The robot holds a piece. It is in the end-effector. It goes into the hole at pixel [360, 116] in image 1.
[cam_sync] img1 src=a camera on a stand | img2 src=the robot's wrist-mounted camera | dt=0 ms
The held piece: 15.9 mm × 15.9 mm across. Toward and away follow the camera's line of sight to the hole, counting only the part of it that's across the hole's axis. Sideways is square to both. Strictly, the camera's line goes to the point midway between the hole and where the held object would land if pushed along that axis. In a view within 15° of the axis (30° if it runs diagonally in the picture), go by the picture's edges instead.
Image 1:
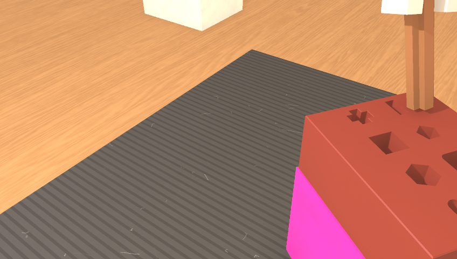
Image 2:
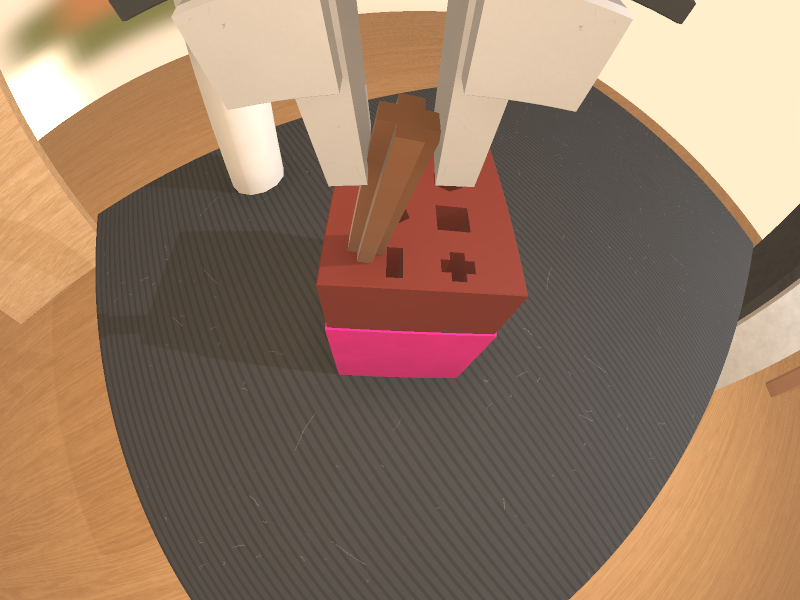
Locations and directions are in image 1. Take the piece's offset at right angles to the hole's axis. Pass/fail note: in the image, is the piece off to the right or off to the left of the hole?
Off to the right
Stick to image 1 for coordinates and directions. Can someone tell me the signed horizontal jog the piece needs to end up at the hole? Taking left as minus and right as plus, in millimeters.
-34.2 mm
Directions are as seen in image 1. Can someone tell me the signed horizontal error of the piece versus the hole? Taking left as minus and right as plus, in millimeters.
+34.2 mm
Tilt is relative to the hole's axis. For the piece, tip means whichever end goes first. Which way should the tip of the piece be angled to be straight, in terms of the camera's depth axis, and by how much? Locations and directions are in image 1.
Away from the camera, 4°
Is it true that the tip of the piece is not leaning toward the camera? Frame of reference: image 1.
No
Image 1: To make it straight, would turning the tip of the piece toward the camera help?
No
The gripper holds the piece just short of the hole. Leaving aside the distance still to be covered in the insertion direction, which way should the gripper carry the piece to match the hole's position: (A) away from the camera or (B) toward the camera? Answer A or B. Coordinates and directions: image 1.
B
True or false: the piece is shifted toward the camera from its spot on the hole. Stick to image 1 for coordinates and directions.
False
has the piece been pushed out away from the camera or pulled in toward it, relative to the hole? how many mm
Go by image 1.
pushed out away from the camera, 26.0 mm
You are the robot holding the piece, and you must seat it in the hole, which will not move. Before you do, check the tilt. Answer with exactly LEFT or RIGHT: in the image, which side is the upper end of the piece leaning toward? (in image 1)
LEFT
